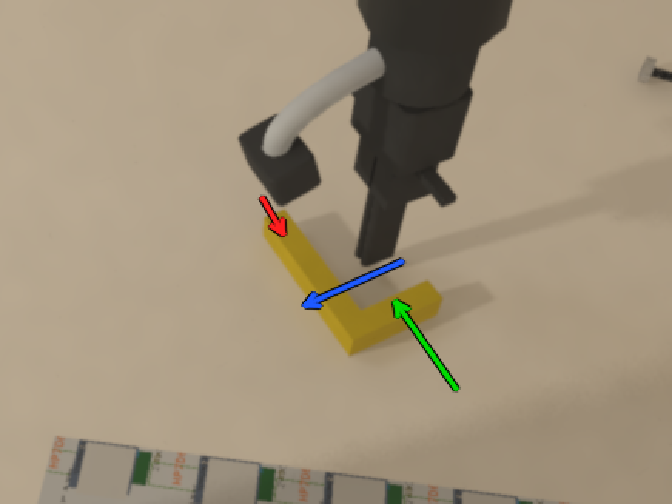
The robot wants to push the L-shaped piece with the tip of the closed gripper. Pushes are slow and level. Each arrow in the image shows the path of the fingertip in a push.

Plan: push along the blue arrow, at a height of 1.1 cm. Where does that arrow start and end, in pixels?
From [401, 261] to [305, 305]

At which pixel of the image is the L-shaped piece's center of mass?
[341, 290]

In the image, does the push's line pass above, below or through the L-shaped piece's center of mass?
Through it

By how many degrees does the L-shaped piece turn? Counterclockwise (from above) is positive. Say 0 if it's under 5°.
0
